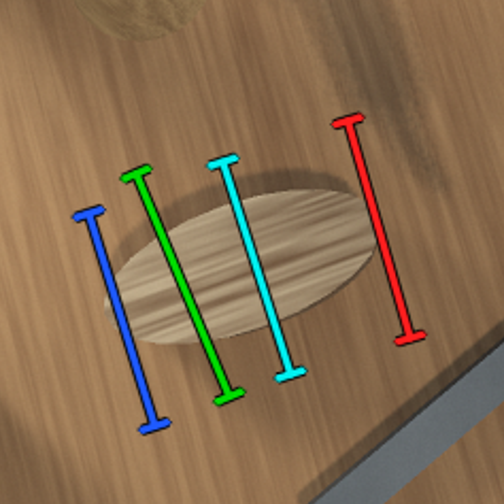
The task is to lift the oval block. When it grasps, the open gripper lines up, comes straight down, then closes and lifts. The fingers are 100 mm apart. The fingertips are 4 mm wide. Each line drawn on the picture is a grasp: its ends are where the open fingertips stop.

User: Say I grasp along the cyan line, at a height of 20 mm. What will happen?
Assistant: It's held firmly, and lifts cleanly.
